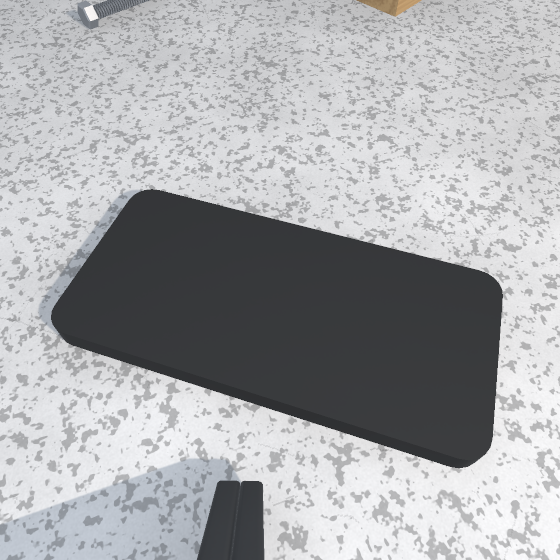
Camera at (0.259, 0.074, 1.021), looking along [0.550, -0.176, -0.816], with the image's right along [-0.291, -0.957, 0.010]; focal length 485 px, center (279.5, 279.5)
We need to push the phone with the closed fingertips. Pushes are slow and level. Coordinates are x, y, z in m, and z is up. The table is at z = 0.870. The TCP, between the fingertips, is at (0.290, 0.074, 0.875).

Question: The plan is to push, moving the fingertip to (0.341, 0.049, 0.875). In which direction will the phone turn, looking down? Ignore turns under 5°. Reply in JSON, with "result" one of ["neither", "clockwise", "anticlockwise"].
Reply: {"result": "neither"}
